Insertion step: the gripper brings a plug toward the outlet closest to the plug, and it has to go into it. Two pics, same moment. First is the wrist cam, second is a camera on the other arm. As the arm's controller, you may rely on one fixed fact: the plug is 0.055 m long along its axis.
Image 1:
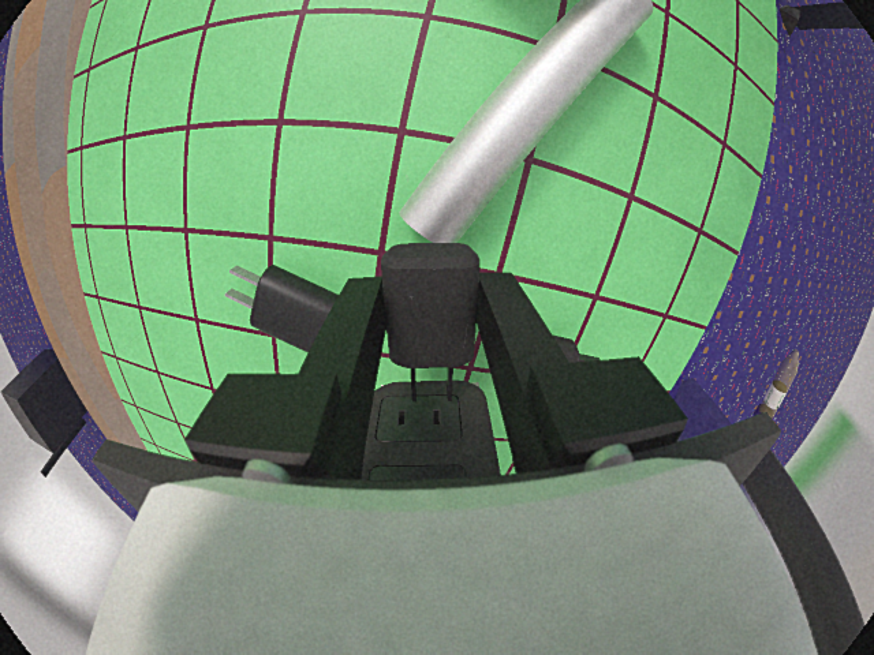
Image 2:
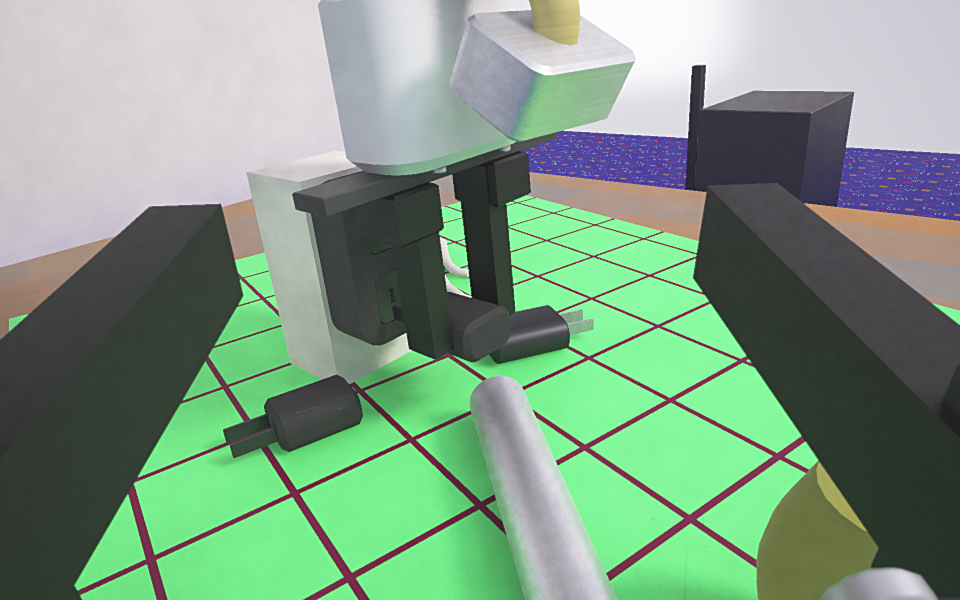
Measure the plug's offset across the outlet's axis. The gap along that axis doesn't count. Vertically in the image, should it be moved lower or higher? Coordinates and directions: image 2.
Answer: Higher
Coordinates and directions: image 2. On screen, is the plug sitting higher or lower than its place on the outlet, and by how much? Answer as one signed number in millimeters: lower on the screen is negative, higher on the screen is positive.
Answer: -6.7 mm
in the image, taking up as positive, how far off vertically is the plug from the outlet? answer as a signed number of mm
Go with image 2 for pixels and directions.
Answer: -6.7 mm
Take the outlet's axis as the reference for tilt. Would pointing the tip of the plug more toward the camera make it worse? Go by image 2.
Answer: No
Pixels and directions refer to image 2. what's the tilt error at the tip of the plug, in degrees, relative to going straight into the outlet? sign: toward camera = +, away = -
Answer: -2°
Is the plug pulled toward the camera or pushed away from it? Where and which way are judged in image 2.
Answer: pulled
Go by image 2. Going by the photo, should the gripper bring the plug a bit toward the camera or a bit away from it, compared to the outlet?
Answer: A bit away from the camera, 1.4 mm.
